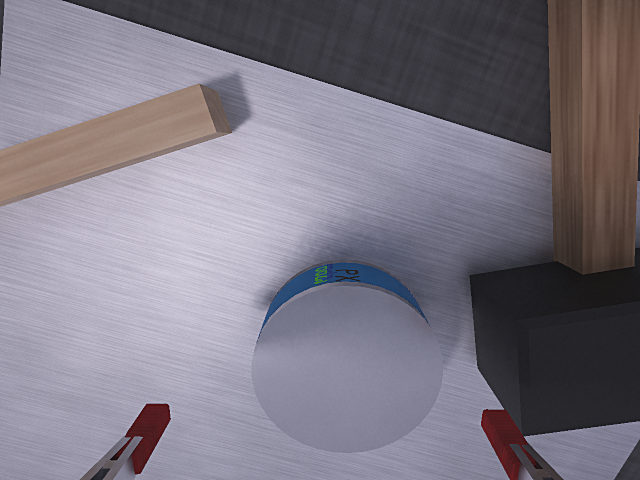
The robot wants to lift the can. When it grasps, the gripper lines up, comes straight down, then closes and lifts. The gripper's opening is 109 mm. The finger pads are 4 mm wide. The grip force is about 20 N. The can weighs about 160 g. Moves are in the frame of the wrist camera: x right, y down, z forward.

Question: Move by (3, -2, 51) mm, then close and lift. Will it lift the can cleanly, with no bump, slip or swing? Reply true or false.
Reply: true

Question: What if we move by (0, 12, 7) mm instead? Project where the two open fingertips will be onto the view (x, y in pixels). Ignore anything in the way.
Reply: (177, 435) and (473, 441)

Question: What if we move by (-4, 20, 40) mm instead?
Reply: (195, 414) and (433, 418)
